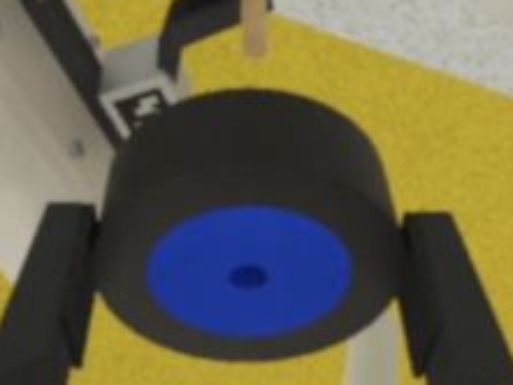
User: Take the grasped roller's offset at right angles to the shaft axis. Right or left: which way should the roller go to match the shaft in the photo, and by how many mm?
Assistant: Right, 2.0 mm
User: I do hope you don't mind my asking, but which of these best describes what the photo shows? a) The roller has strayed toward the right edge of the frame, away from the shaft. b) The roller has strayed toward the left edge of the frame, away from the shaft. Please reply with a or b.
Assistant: b
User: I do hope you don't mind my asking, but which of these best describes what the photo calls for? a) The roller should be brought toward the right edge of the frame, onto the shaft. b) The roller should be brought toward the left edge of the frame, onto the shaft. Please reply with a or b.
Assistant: a
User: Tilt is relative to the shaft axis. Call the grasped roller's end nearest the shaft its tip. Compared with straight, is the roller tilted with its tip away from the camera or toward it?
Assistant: It's tilted with its tip away from the camera.
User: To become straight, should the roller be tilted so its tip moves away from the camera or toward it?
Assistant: It should be tilted so its tip moves toward the camera.
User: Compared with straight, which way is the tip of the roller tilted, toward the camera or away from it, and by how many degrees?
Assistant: Away from the camera, 2°
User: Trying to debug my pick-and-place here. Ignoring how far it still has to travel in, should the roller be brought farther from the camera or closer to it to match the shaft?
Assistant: Closer
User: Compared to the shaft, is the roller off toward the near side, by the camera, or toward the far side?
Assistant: Toward the far side, 3.3 mm.
